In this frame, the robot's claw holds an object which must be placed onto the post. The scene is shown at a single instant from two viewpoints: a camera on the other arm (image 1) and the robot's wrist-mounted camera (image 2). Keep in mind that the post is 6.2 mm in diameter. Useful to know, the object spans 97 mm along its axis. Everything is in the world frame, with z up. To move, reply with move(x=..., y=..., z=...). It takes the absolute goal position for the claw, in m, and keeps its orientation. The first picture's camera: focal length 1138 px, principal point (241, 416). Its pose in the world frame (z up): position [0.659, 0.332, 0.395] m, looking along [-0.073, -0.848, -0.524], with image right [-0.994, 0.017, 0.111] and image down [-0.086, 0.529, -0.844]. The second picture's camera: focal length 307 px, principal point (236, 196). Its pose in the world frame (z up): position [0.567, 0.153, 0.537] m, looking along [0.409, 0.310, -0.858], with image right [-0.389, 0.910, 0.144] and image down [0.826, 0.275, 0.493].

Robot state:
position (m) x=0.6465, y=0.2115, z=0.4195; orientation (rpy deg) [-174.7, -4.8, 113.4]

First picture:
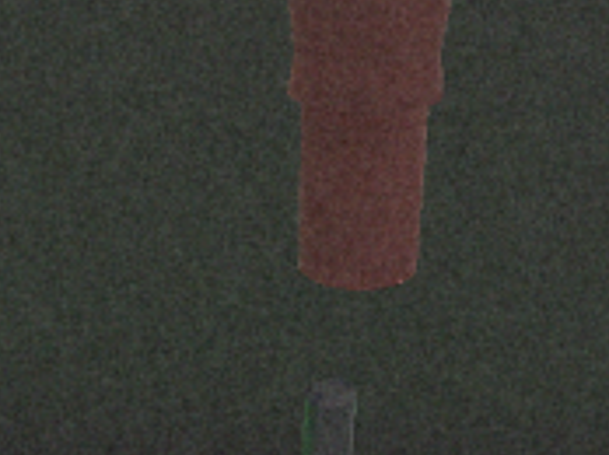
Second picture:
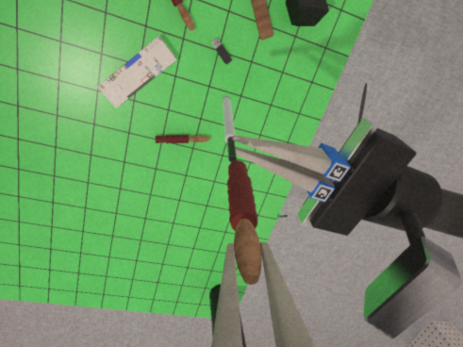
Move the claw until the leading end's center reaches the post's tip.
move(x=0.6470, y=0.2105, z=0.4031)
